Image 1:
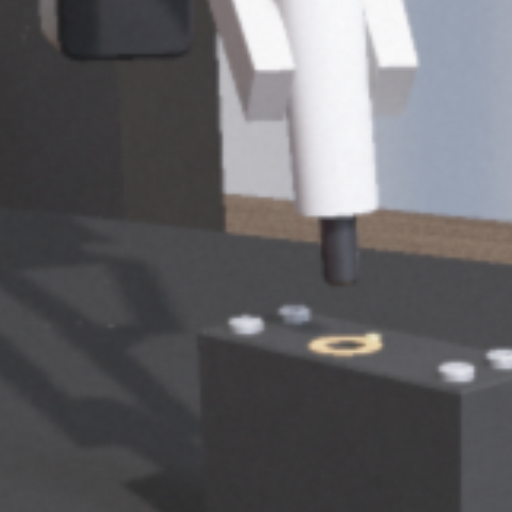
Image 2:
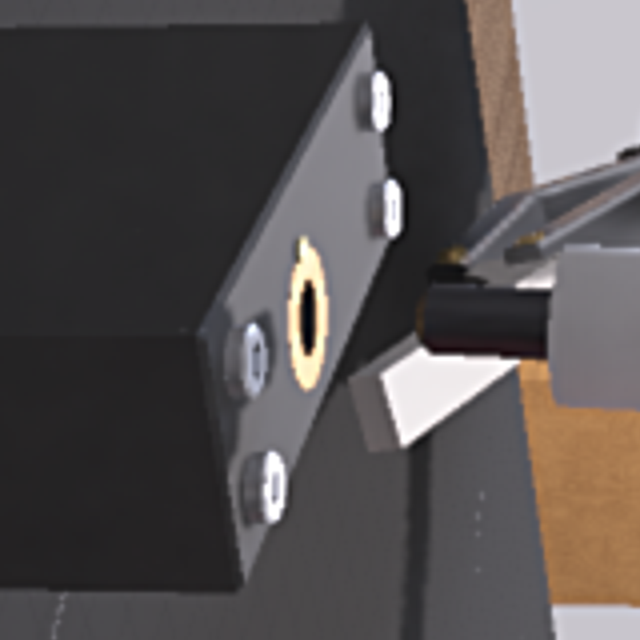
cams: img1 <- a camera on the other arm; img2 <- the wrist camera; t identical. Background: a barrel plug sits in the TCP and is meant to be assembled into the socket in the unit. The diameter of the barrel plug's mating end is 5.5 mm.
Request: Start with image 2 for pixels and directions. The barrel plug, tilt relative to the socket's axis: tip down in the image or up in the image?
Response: up

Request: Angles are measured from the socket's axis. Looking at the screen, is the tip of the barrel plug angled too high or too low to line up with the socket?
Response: Too high

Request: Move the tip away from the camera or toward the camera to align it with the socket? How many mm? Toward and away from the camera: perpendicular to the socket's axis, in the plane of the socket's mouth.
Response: away, 0.9 mm
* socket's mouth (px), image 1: (345, 345)
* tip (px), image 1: (342, 283)
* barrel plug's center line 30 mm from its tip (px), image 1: (325, 76)
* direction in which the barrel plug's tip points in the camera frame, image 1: [0.06, 0.94, 0.33]
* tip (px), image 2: (422, 318)
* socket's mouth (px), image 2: (307, 318)
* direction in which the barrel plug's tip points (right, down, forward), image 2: [-0.99, -0.04, 0.16]
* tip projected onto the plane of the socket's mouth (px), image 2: (304, 318)
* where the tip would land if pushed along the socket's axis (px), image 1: (344, 344)
